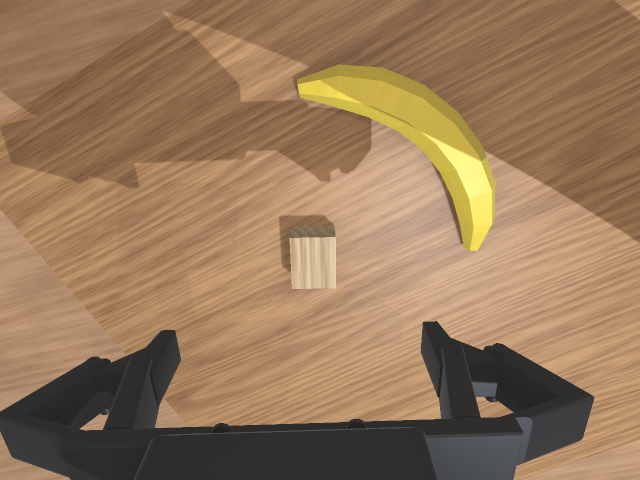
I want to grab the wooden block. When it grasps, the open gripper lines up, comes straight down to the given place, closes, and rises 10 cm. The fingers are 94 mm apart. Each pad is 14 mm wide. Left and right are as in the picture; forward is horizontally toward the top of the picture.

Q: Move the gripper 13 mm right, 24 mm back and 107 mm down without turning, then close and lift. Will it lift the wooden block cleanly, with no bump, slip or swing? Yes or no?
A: Yes
